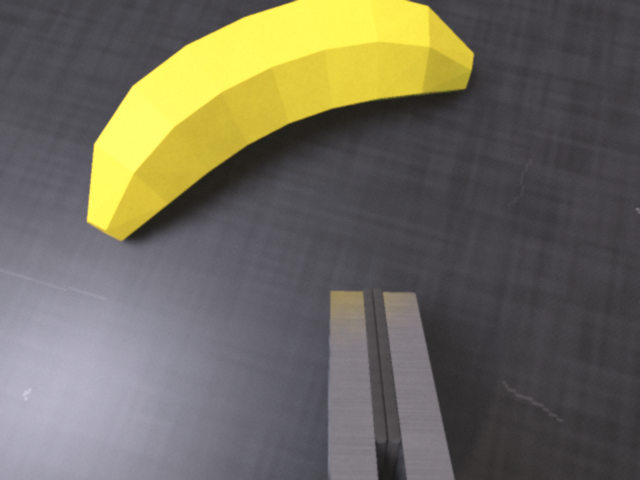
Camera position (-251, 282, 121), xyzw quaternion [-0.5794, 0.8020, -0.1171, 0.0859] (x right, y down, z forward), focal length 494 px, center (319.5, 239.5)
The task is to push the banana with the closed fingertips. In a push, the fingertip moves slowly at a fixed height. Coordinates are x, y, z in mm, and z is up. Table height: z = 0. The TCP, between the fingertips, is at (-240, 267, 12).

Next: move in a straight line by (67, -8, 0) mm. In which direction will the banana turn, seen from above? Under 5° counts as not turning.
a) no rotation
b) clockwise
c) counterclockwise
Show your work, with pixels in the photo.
The push goes from (369, 315) to (308, 60).
In the photo, it goes mostly up.
The center of mass is at (270, 90).
The push's line passes right of the center of mass.
Pushing up, right of the center of mass, turns it counterclockwise.
Answer: c
